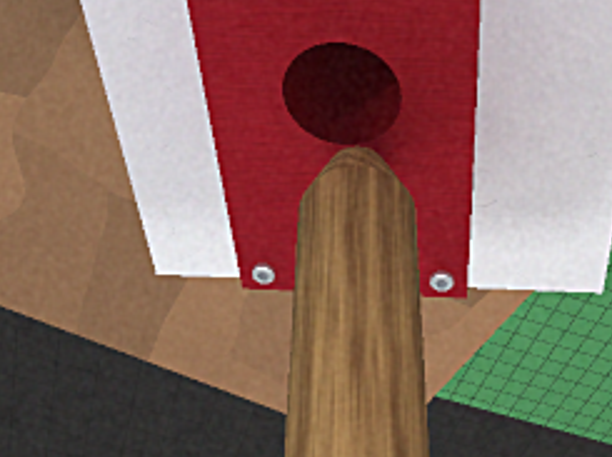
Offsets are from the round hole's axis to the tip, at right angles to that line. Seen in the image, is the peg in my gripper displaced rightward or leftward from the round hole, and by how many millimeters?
Rightward, 5.2 mm
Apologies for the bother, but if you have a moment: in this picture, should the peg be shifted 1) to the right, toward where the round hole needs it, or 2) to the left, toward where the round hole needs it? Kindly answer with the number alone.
2
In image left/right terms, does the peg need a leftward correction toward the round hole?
Yes
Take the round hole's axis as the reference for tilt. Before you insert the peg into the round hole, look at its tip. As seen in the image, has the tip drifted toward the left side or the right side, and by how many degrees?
The left side, 6 degrees
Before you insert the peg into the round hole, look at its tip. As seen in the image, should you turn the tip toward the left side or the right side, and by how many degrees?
The right side, 6 degrees
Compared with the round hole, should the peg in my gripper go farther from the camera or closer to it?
It should go closer to the camera.
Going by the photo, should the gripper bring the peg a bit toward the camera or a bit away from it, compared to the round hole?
A bit toward the camera, 12.7 mm.
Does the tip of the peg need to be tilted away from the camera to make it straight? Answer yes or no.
no
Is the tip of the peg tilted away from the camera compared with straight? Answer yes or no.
yes
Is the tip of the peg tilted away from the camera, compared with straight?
Yes
